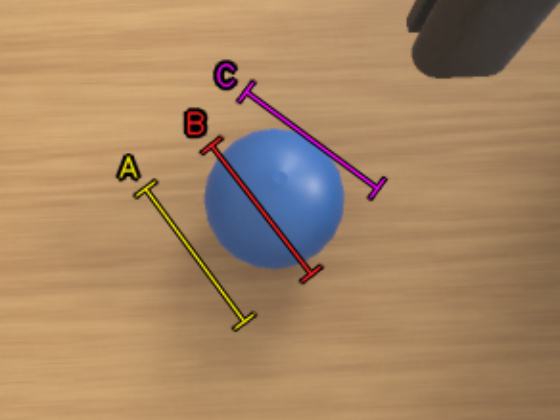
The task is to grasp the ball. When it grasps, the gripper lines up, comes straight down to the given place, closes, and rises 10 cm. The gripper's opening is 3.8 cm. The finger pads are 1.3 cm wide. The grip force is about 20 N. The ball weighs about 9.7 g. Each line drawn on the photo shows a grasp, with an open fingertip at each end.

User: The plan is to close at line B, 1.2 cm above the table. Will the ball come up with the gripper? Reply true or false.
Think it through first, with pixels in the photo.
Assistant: Open fingertips: (211, 145) and (311, 274)
Way in: clear.
The fingers overlap it by 2.0 cm from their tips.
Width at the pads: 3.0 cm
Once gripped, the pads press on it head-on.
Weight: about 9.7 g
Center of mass: (273, 199), 0.3 cm horizontally from the middle of where it's gripped
The pads can hold that.
Answer: true
